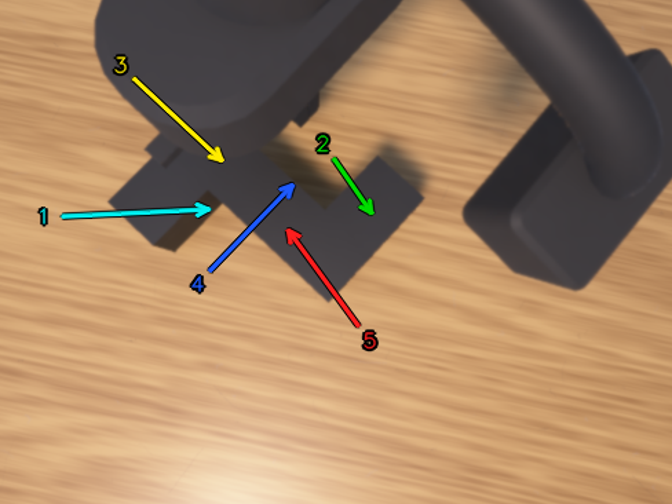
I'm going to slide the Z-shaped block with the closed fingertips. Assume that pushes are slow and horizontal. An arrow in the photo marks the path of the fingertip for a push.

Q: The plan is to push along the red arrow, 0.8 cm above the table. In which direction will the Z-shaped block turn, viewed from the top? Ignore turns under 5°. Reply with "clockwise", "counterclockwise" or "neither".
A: neither
